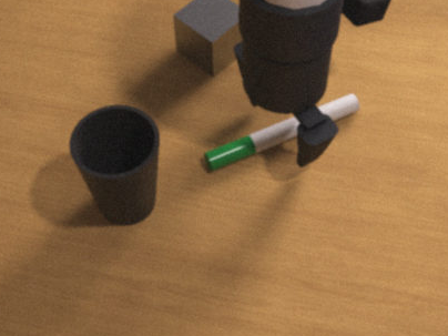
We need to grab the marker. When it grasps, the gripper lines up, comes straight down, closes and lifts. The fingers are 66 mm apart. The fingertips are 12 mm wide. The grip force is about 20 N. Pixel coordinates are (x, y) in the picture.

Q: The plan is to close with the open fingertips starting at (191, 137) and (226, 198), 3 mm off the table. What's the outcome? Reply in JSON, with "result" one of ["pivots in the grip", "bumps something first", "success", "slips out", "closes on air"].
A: {"result": "success"}
